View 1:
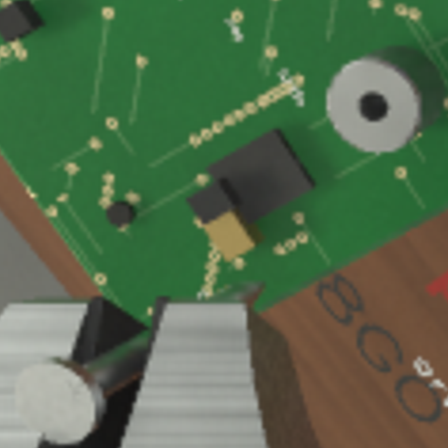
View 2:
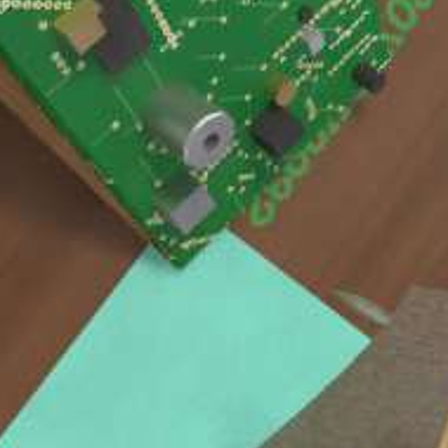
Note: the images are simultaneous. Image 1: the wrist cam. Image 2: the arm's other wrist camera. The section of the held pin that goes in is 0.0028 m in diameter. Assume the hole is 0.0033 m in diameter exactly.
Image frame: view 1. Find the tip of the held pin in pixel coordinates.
[263, 283]
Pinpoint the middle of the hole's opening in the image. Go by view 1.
[373, 106]
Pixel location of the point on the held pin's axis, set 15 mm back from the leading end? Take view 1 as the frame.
[164, 340]
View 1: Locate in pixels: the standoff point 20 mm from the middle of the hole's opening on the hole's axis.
[310, 144]
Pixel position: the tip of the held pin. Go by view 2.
[333, 291]
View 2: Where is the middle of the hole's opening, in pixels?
[211, 142]
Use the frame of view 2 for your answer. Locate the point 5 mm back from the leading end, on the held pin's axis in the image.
[360, 307]
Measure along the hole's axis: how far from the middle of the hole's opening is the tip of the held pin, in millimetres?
34.9 mm
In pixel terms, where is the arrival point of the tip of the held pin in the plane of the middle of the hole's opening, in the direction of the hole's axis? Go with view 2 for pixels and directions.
[164, 163]
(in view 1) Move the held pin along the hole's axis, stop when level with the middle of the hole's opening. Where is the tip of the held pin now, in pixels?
[381, 190]
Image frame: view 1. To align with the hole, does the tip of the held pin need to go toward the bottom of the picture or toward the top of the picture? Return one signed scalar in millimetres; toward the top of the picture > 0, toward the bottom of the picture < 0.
9.3
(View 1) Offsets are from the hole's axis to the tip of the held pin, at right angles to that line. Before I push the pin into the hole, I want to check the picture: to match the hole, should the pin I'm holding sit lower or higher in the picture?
higher
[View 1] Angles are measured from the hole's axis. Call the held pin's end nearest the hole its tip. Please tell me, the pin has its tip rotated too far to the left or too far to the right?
Too far to the right.
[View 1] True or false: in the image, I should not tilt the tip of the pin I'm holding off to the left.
False
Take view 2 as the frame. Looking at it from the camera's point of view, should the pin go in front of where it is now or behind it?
behind
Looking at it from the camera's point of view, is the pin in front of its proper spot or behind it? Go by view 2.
front
